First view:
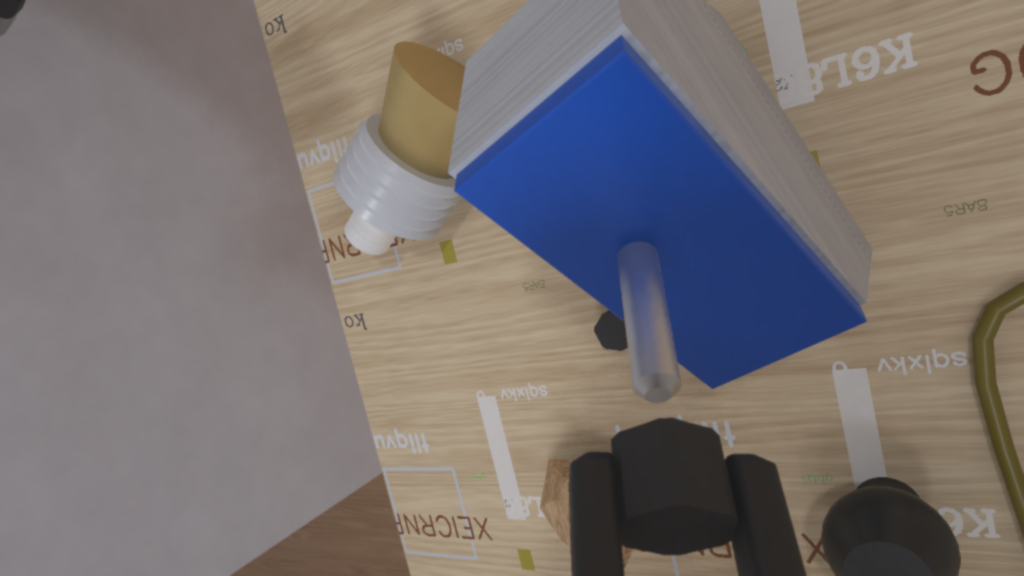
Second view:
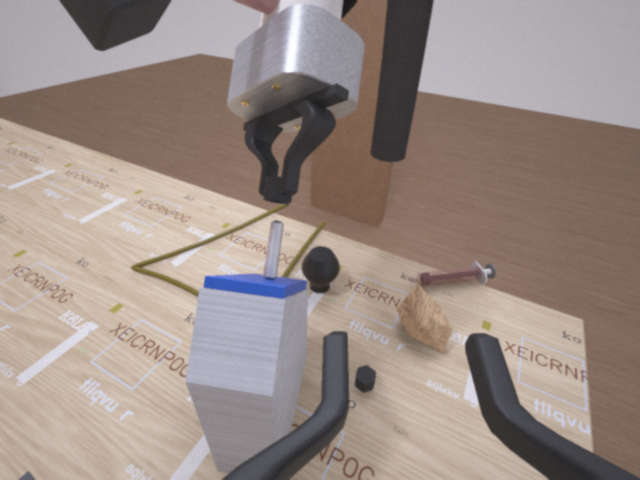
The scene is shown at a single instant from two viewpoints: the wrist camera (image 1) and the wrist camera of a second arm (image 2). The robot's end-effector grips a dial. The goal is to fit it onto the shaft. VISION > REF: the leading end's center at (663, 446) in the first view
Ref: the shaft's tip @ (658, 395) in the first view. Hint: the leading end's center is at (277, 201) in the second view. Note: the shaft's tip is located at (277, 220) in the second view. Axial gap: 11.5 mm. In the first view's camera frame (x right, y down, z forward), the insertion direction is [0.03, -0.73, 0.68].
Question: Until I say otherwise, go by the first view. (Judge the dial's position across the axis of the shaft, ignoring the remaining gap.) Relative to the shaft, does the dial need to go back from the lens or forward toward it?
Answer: Back from the lens, 3 mm.

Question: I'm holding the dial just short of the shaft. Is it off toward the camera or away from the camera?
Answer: It's off toward the camera.

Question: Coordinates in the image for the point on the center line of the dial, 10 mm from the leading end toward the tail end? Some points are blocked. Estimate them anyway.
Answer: (672, 508)

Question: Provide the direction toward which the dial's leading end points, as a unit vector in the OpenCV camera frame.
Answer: [0.03, -0.73, 0.68]

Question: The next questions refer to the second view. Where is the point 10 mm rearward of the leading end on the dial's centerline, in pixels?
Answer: (279, 185)

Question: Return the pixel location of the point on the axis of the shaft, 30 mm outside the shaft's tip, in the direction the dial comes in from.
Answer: (284, 173)

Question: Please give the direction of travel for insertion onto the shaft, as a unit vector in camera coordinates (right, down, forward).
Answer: [-0.13, 0.99, -0.07]

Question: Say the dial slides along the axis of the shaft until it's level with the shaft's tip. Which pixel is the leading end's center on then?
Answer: (274, 219)

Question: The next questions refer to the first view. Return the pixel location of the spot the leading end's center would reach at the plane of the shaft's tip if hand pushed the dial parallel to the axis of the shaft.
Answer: (654, 385)
